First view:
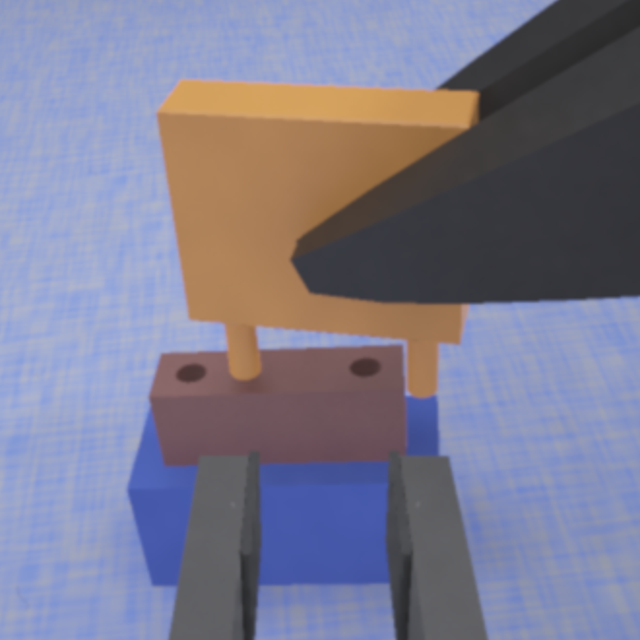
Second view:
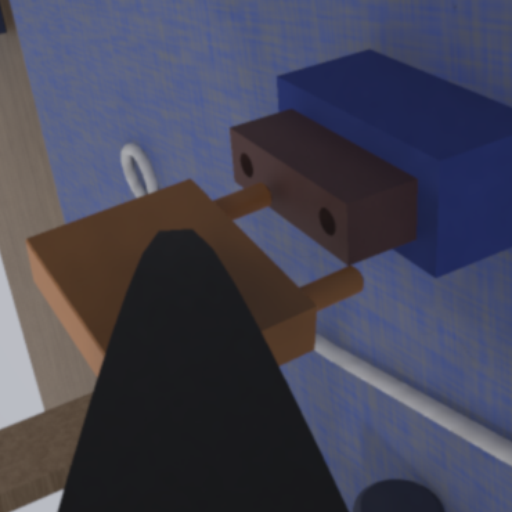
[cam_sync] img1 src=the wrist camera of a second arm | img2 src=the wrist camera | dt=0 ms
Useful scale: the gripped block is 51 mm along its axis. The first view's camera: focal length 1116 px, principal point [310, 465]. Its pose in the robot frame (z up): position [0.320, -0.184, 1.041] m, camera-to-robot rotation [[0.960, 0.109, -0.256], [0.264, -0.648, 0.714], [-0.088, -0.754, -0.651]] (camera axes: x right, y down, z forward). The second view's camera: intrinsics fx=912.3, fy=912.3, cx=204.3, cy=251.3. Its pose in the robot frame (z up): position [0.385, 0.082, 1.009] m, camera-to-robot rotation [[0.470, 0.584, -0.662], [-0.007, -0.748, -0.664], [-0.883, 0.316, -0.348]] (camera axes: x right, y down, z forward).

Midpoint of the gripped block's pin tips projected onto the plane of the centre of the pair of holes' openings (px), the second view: [312, 232]
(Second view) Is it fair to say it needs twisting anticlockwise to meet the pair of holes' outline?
Yes
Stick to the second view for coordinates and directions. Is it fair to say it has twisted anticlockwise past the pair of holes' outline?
No
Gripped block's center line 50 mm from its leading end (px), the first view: [316, 105]
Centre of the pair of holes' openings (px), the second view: [284, 191]
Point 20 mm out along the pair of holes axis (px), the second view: [198, 221]
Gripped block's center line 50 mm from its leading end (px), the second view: [79, 328]
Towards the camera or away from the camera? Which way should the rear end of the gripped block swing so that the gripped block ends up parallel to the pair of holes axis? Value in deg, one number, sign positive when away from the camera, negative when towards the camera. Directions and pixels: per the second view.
+1
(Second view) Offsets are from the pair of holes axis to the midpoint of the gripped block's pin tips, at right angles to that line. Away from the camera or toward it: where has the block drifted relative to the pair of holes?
Toward it
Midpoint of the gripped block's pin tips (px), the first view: [332, 381]
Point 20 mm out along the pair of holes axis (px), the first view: [264, 272]
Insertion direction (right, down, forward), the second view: [0.88, -0.32, 0.35]
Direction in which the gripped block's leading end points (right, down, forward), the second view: [0.87, -0.35, 0.36]
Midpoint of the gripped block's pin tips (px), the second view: [309, 233]
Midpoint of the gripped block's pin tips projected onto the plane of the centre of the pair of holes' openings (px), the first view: [332, 385]
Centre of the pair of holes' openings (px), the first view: [277, 370]
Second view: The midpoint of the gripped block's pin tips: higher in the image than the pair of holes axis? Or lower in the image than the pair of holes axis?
Lower
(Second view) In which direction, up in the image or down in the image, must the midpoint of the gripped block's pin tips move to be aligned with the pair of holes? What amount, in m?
Up, 0.0096 m
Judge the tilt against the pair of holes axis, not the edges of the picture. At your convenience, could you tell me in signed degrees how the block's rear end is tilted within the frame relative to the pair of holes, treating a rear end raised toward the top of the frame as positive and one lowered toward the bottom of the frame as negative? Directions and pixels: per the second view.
-2°
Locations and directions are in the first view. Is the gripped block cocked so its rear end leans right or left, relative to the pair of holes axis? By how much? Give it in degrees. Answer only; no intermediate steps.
Right, 2 degrees
